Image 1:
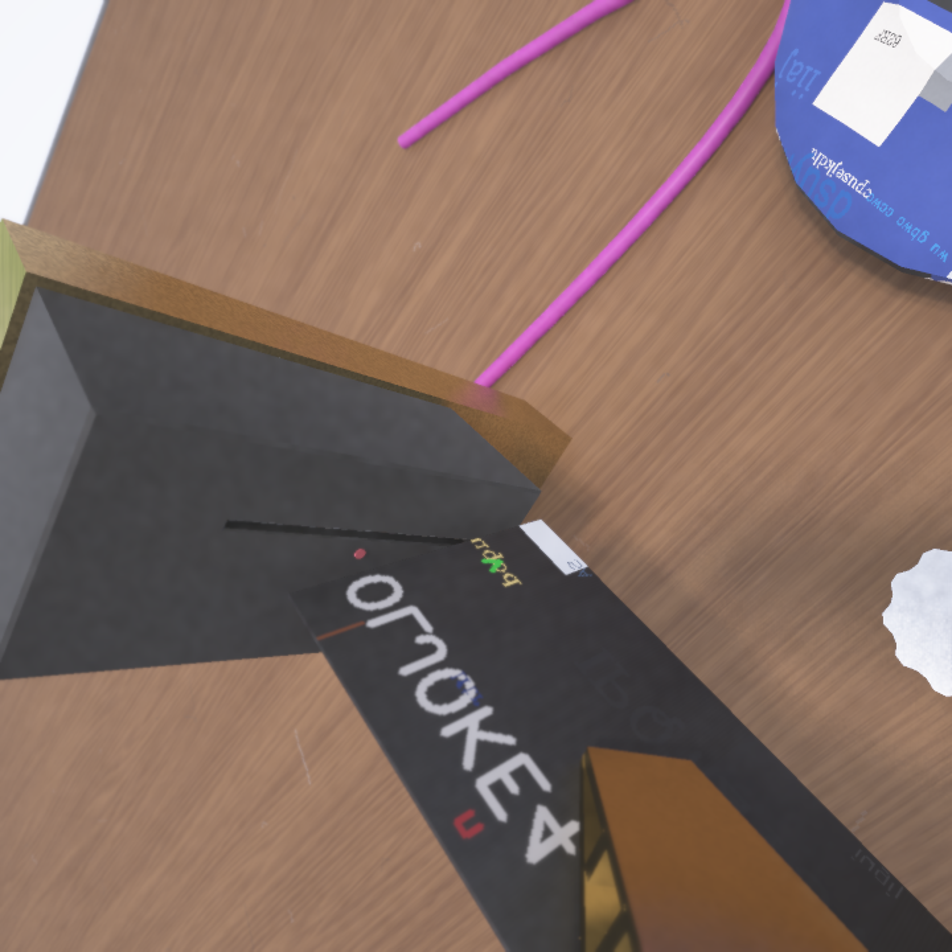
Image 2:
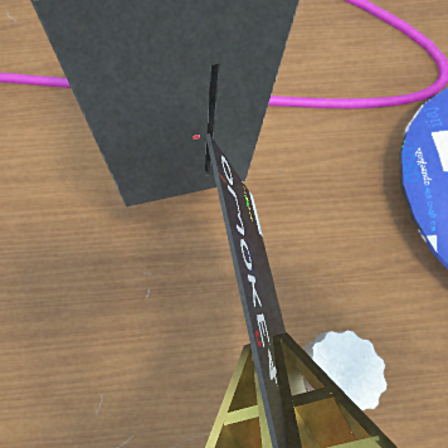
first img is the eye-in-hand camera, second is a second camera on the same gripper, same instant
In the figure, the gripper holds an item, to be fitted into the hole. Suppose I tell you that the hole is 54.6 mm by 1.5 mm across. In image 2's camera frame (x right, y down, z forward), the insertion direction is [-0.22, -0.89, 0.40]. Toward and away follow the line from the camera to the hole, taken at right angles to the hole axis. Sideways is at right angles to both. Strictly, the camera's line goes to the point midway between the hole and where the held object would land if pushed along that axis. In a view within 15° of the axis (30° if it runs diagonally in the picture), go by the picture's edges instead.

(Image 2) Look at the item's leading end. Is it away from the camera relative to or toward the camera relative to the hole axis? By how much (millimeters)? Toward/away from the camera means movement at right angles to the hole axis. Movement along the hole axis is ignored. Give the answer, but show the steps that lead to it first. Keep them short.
Image 2: tip at (234, 171), hole at (210, 133)
Image 1: tip at (432, 552), hole at (369, 536)
Let g be the gap along the axis, d the offset away from image 2's camera, and s the offset to the right in image 2
s ≈ 3.2 mm
In image 2 it looks 11.6 mm out along the axis: 0.88 g + 0.48 d - 0.01 s = 11.6
In image 1 it looks 6.9 mm across the axis (right is positive): 0.72 d + 0.7 s = 6.9
Solving: g = 9.7 mm, d = 6.5 mm
Answer: Away, 6.5 mm

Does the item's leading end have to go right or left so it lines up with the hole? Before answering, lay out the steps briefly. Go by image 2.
Tip at (234, 171), hole at (210, 133)
Gap along the axis ≈ 9.7 mm
Pushed straight in, it lands at (224, 140)
Its miss has a component of 11.8 px right
Scale that way ≈ 3.68 px/mm
Offset = 11.8 / 3.68 = 3.2 mm
Answer: Left

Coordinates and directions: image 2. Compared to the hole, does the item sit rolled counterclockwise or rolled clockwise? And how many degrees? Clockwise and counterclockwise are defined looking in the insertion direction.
Counterclockwise, 18 deg

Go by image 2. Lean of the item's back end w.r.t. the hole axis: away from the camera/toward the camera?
Away

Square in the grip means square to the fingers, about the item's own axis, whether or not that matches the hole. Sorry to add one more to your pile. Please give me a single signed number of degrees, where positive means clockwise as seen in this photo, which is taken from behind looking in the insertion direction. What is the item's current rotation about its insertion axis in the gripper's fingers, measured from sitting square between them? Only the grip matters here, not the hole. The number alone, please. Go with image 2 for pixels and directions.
2
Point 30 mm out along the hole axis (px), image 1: (463, 657)
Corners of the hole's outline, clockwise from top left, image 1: (233, 521), (469, 540), (465, 546), (229, 529)
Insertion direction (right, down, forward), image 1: [-0.57, -0.56, 0.60]
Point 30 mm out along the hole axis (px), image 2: (241, 240)
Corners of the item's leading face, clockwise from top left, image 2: (207, 136), (211, 135), (251, 194), (249, 194)
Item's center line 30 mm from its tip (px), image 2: (260, 283)
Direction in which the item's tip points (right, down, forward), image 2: [-0.17, -0.92, 0.35]
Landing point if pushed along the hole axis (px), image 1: (404, 518)
